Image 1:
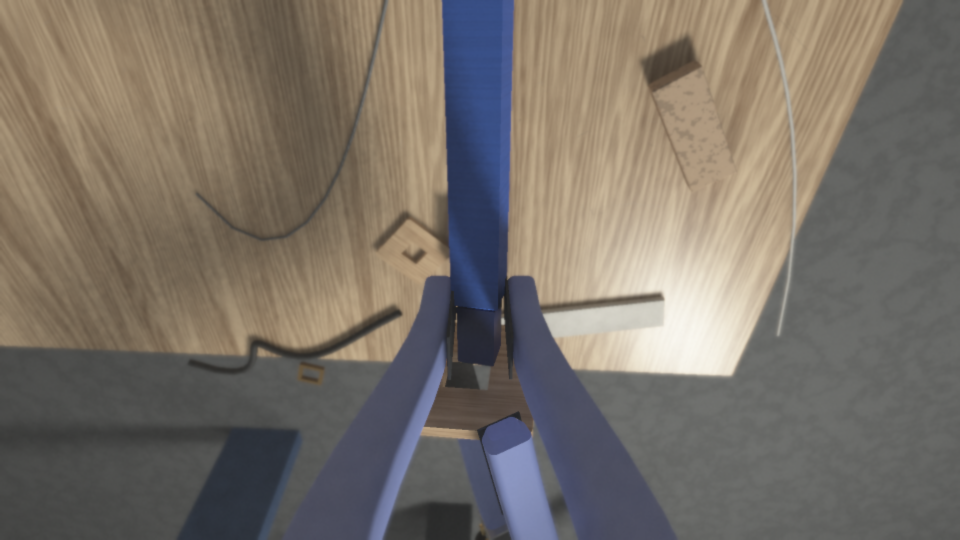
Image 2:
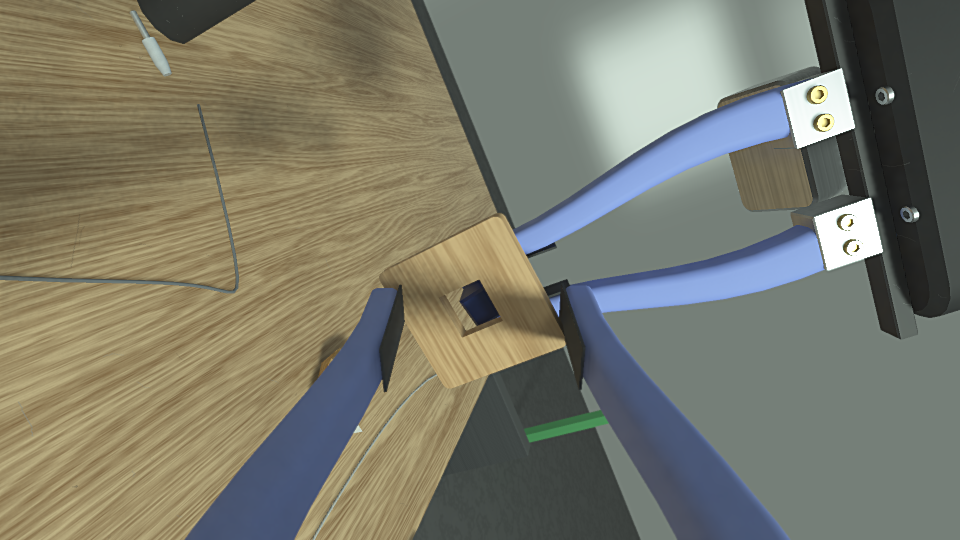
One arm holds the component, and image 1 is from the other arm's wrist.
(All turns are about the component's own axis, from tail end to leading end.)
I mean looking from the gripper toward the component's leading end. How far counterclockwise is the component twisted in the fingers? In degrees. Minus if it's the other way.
29
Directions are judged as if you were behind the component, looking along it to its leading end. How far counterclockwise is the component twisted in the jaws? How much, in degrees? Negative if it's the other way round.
29
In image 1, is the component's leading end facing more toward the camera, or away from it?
toward
